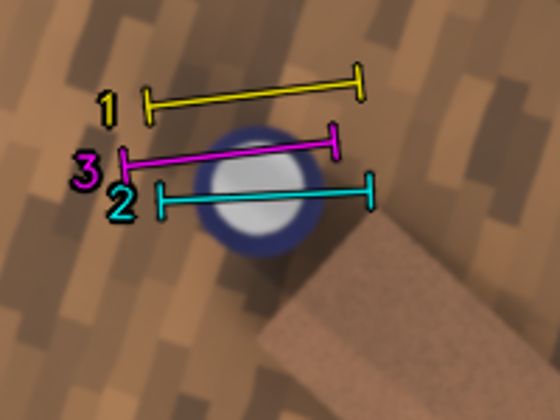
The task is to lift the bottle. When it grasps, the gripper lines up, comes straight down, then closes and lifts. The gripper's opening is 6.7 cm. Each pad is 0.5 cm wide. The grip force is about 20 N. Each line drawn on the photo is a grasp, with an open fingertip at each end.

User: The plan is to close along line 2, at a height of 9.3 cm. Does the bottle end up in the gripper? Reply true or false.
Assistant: true
